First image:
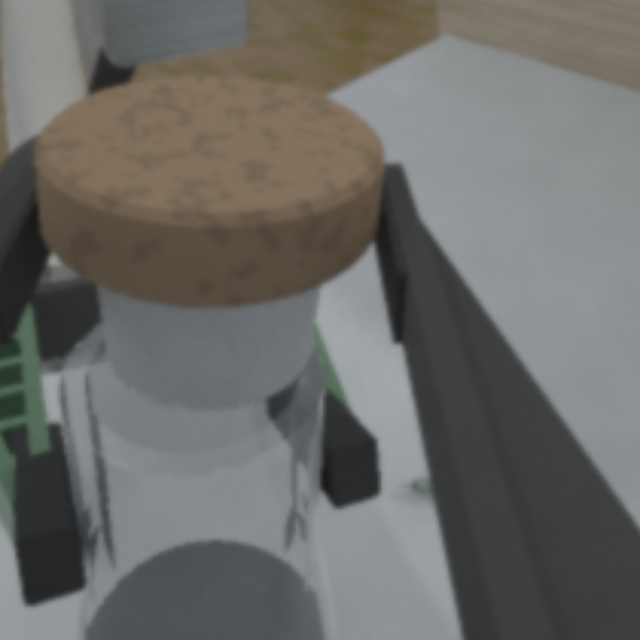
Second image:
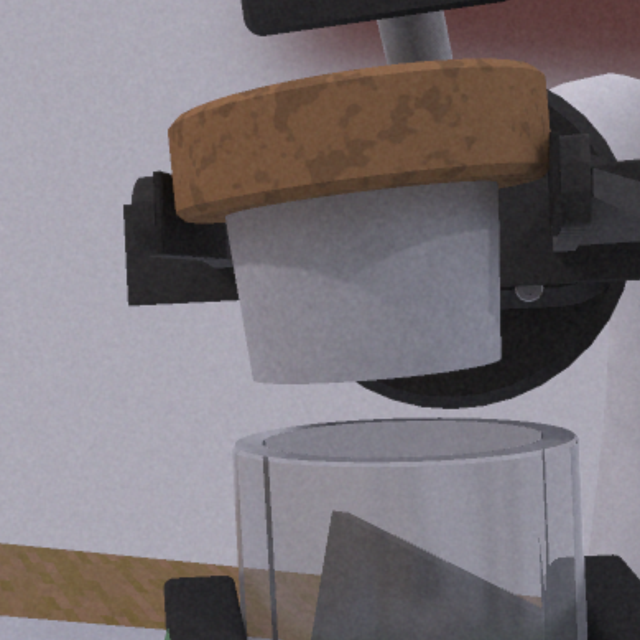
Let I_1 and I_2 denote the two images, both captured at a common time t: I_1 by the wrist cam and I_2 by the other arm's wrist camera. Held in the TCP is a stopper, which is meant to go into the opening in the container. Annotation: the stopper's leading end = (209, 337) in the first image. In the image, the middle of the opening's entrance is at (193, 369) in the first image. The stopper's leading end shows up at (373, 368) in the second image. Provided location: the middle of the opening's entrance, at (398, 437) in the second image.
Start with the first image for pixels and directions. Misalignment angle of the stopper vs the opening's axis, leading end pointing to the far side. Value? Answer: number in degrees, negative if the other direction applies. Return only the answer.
-1

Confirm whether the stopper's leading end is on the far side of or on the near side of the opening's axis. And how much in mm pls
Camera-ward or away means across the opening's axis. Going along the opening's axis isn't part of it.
2.7 mm to the near side

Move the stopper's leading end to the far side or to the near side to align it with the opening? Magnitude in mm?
2.7 mm to the far side

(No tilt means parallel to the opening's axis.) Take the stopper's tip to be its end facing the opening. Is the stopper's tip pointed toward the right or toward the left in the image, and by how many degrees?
Toward the left, 3°

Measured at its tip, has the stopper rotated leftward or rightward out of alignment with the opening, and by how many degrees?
Leftward, 3°

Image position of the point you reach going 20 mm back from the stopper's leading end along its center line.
(211, 207)

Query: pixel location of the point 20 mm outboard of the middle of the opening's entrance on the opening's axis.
(188, 250)

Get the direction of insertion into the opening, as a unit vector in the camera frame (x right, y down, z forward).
[-0.01, 0.90, 0.43]

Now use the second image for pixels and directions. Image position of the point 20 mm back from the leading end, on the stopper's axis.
(356, 192)

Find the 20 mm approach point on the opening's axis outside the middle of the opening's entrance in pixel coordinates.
(389, 257)

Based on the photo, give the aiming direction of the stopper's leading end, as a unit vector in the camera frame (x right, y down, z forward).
[0.11, 0.99, 0.06]

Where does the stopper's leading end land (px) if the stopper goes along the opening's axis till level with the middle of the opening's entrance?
(376, 434)

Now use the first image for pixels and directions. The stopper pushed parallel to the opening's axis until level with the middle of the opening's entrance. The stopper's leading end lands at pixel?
(211, 381)

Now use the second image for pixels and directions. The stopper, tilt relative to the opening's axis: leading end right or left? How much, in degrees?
3 degrees right

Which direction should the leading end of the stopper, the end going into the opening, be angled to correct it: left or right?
left
